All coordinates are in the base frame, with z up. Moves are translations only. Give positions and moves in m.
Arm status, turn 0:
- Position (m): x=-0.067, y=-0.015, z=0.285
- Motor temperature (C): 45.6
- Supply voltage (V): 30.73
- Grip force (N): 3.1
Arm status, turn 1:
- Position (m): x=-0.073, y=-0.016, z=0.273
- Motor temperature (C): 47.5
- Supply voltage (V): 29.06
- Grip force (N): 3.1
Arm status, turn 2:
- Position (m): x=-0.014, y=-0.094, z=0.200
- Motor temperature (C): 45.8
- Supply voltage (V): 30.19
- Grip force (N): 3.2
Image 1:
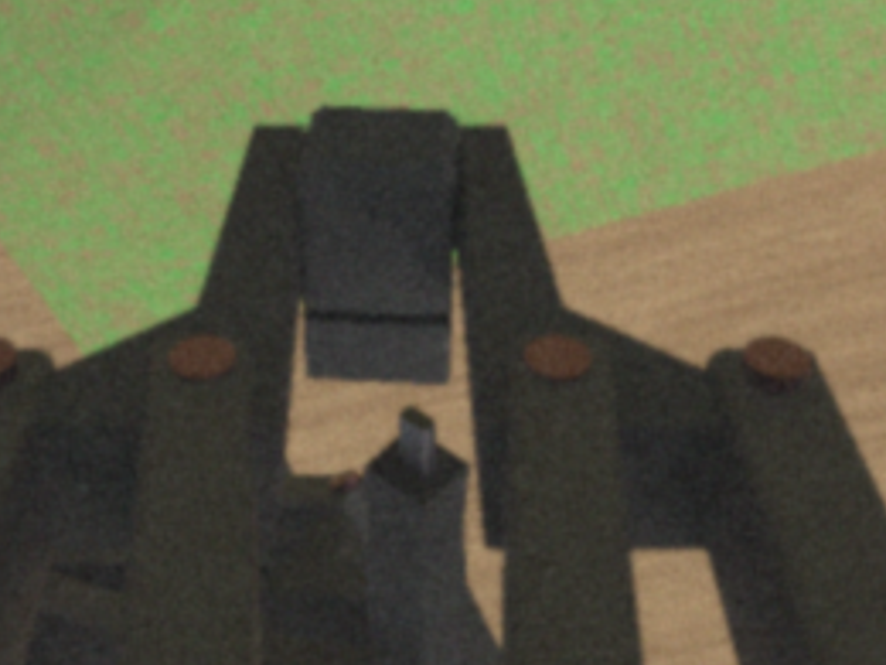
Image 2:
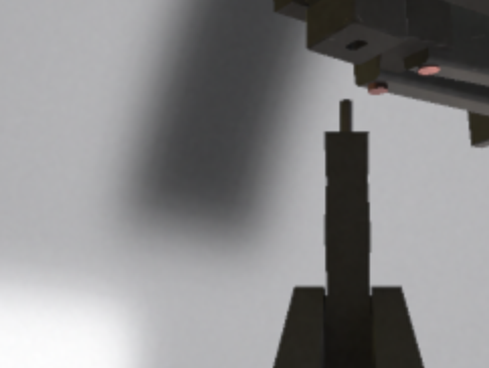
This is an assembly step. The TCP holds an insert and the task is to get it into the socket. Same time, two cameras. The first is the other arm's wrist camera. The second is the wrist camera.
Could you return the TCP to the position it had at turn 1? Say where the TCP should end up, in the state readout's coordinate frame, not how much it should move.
x=-0.073, y=-0.016, z=0.273
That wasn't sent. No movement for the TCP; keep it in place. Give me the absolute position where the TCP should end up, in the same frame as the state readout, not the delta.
x=-0.014, y=-0.094, z=0.200
